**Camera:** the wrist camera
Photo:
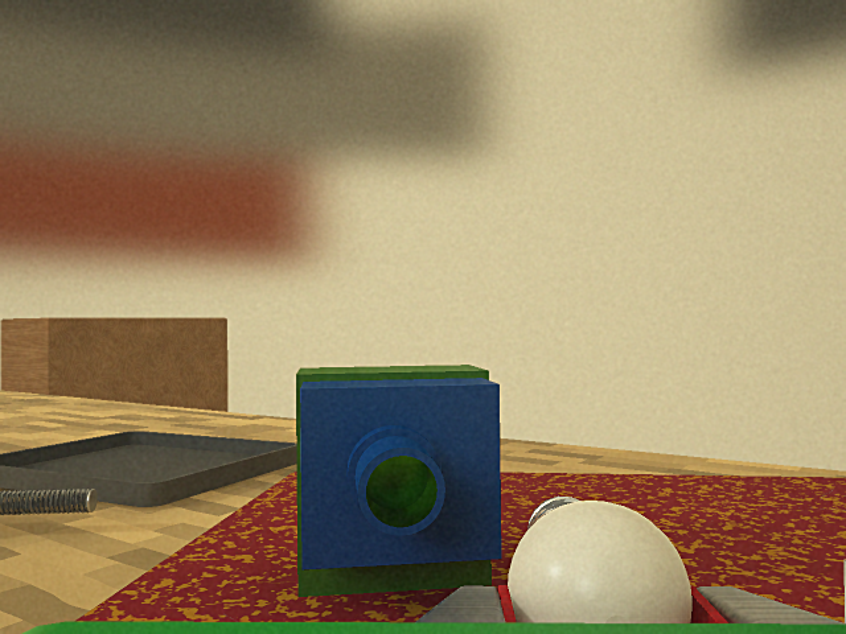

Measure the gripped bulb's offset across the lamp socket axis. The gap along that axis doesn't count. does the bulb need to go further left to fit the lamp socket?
yes
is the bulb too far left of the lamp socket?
no
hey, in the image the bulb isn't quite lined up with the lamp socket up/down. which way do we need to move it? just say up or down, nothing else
up
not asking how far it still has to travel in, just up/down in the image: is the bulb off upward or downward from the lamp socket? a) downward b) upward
a
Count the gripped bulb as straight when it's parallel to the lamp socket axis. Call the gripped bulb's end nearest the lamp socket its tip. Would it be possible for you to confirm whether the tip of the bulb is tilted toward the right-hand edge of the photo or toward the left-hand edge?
It is tilted toward the right-hand edge.
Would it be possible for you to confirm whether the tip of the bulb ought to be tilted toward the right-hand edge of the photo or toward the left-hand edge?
It ought to be tilted toward the left-hand edge.
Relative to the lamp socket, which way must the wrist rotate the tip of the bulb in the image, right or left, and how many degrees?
Left, 9 degrees
